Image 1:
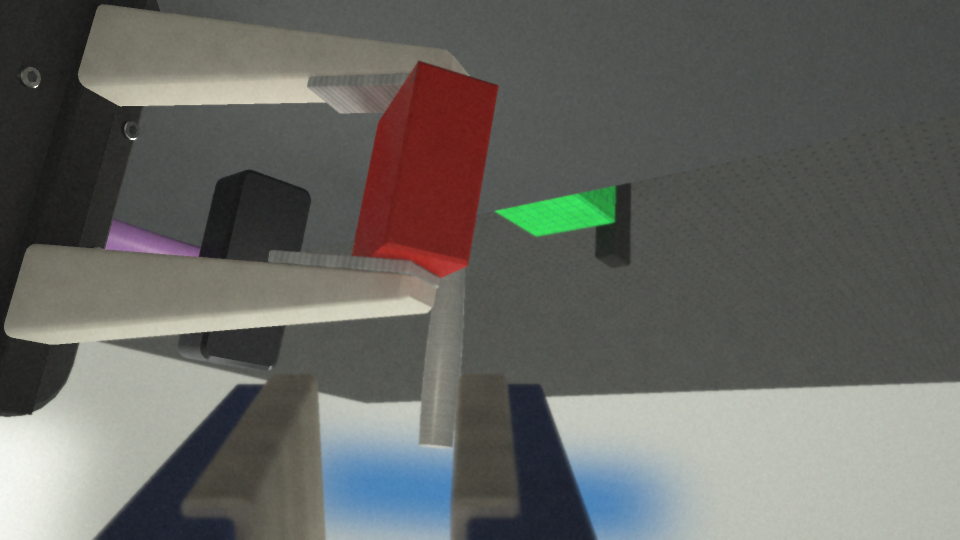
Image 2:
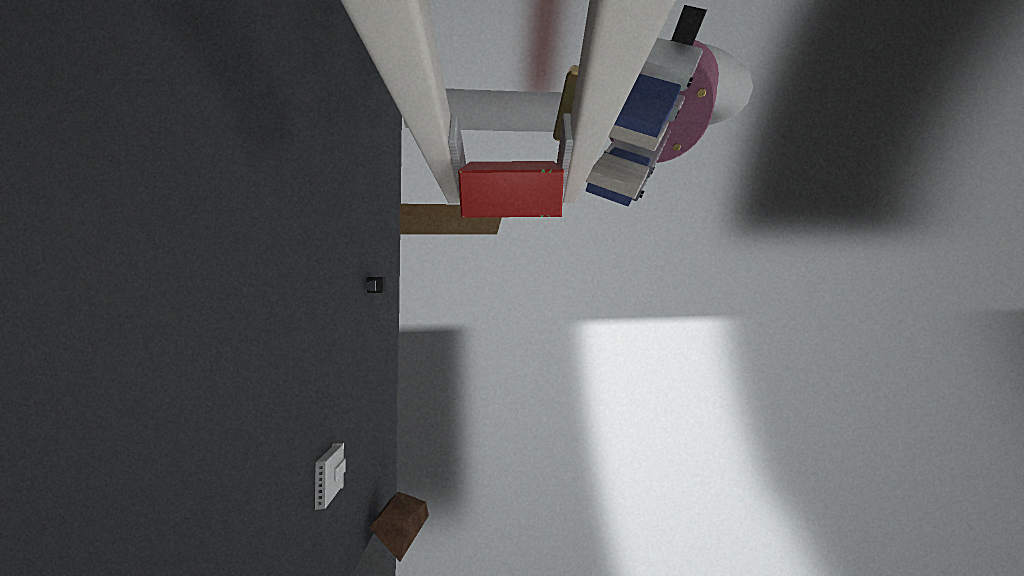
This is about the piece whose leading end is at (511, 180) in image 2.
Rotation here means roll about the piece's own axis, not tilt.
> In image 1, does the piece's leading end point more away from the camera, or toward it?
toward
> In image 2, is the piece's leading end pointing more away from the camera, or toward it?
away
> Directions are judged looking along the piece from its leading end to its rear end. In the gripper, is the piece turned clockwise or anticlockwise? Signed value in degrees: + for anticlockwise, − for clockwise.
0
